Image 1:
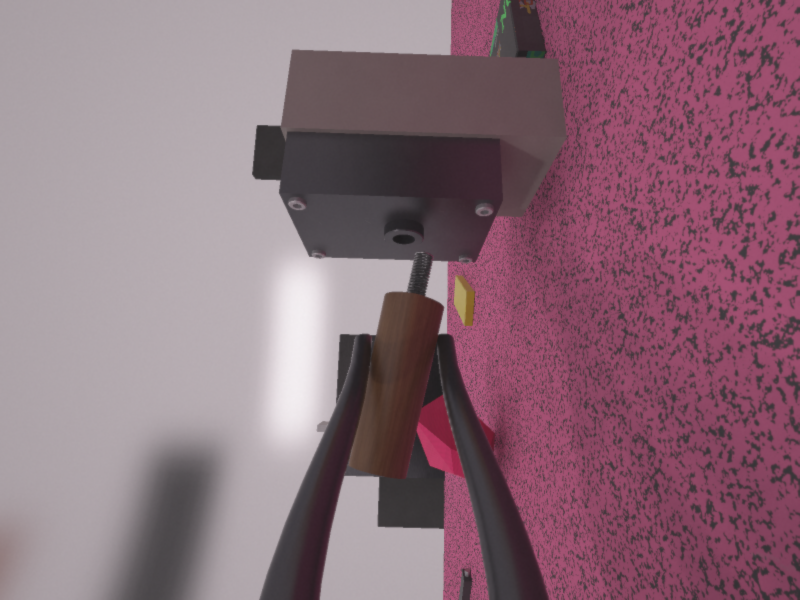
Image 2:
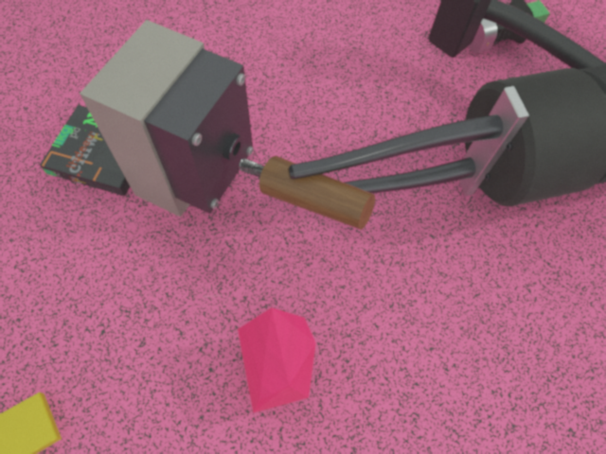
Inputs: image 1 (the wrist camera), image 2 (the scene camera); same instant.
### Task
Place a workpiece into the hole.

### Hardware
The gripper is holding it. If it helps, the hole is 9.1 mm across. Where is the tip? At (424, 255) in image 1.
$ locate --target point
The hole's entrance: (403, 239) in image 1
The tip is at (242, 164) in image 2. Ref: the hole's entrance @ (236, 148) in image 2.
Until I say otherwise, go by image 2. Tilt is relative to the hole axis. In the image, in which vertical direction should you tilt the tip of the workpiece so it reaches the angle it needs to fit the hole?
Up

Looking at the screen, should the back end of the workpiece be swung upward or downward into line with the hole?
downward

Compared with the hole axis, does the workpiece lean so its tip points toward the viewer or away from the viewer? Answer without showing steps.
away

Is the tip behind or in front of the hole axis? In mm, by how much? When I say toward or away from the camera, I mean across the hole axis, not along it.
5.9 mm behind

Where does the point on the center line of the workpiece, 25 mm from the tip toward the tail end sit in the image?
(277, 177)

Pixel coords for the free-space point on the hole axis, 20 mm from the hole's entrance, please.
(266, 161)

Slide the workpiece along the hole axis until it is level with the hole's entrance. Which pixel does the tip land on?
(235, 161)

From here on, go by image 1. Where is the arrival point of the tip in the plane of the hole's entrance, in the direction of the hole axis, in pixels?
(424, 243)
